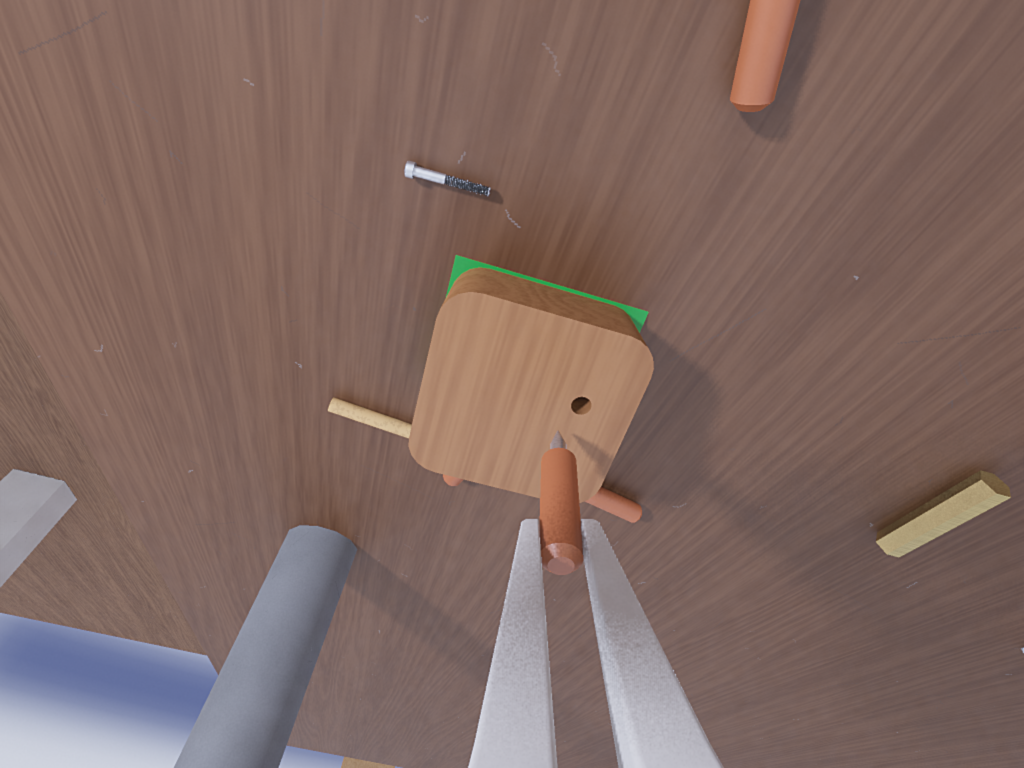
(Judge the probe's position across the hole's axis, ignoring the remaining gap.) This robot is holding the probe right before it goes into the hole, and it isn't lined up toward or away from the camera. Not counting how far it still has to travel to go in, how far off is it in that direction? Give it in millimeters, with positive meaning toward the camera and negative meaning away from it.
-4.6 mm
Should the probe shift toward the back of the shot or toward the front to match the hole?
Toward the front
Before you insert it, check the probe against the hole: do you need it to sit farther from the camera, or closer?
Closer
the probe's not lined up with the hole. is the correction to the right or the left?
to the right
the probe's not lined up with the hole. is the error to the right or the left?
to the left
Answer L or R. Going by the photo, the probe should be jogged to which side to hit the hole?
R
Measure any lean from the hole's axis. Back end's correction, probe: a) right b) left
a
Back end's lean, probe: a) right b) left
b
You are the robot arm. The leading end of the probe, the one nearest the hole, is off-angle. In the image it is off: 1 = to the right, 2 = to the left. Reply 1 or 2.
1
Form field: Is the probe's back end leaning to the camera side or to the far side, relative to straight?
The back end leans 3° to the far side.
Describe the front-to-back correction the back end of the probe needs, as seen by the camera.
Leaning toward the camera
